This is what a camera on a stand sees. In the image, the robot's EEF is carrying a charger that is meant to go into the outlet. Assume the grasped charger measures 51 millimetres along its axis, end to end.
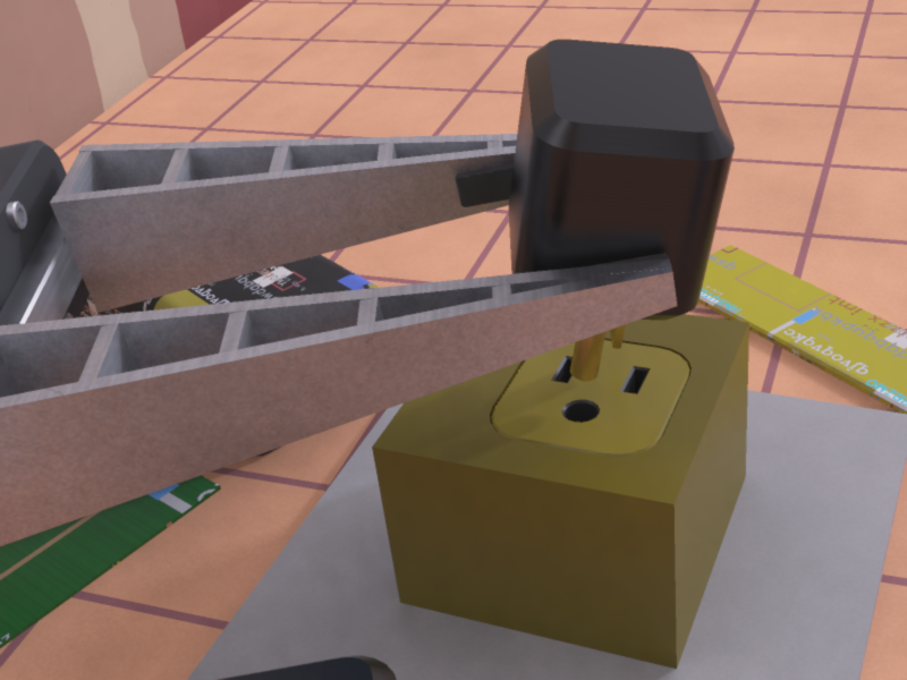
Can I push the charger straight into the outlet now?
No. Tilt the charger's tail end 11 degrees left, pivoting on its leading end. Twist it 23 degrees clockwise, as seen from its tail end. Move the charger 1.4 mm right and 3.5 mm toward the camera. Then guide it straight in.
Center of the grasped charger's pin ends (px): (581, 354)
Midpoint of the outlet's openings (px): (591, 391)
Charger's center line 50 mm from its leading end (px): (627, 89)
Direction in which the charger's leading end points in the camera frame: [-0.08, 0.81, 0.58]
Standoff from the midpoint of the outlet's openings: 5.5 mm
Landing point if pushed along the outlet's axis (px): (582, 379)
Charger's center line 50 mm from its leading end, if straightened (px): (564, 84)
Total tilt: 11 degrees
